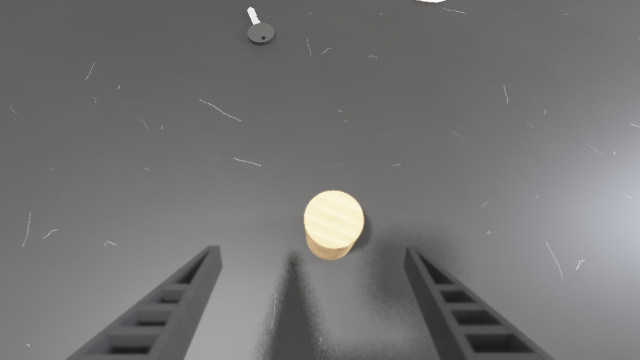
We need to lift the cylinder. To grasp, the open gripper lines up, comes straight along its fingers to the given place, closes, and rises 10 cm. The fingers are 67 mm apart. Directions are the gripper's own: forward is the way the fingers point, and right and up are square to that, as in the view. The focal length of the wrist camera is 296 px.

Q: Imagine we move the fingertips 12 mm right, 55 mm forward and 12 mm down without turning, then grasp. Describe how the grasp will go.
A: It's held firmly, and lifts cleanly.

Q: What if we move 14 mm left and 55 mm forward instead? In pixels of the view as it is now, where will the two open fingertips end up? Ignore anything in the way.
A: (224, 193) and (350, 193)

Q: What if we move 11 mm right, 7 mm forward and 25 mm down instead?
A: (259, 296) and (419, 296)
